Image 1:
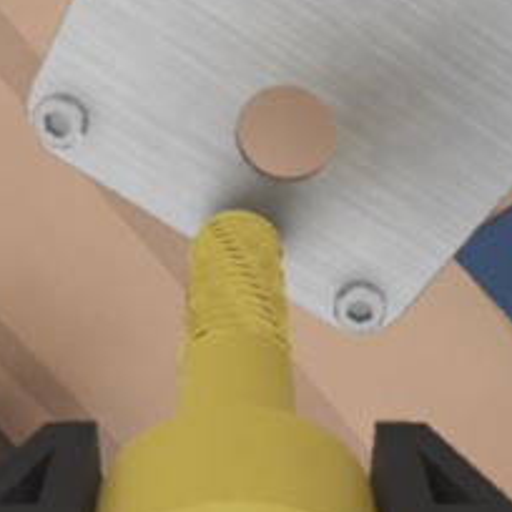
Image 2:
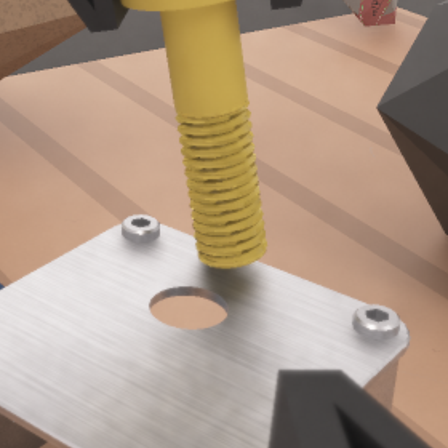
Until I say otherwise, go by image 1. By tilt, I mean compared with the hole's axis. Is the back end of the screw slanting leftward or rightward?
It slants rightward.

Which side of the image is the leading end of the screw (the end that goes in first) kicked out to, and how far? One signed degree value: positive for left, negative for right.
10.2°

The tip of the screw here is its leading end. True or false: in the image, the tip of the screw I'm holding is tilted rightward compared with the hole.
False

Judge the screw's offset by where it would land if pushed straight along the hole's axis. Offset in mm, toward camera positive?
-16.3 mm

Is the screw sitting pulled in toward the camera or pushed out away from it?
Pushed out away from the camera, 16.3 mm.
